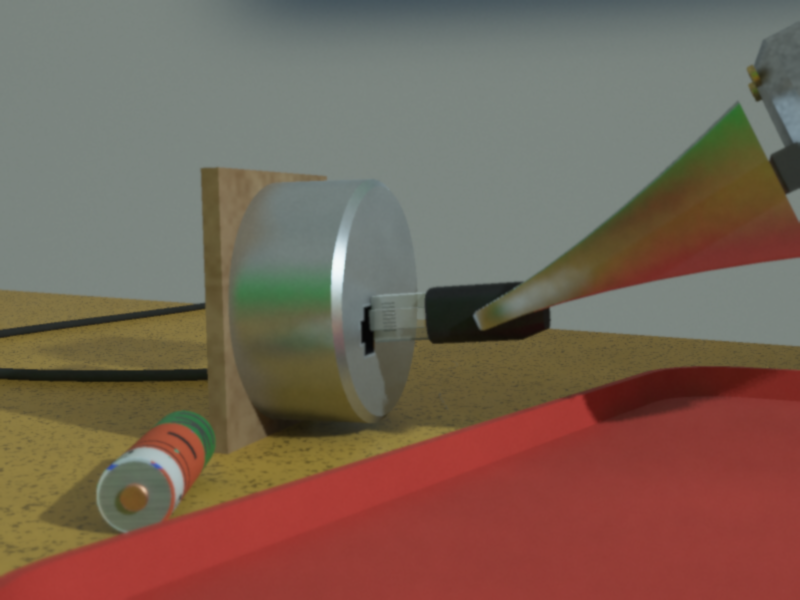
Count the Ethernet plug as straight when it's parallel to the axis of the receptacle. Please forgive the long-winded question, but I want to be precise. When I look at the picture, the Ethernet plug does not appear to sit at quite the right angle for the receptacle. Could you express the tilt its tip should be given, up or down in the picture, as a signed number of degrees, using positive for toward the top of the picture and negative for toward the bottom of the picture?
+3°

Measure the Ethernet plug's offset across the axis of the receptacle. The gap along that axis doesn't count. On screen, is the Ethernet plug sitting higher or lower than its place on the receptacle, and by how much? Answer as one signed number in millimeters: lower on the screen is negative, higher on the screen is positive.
+3.0 mm

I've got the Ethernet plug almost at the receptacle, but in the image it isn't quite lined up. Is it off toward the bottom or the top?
top

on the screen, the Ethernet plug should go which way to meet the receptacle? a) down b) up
a

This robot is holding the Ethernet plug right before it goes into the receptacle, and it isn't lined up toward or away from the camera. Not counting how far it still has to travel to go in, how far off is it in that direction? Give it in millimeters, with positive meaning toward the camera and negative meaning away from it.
-4.4 mm
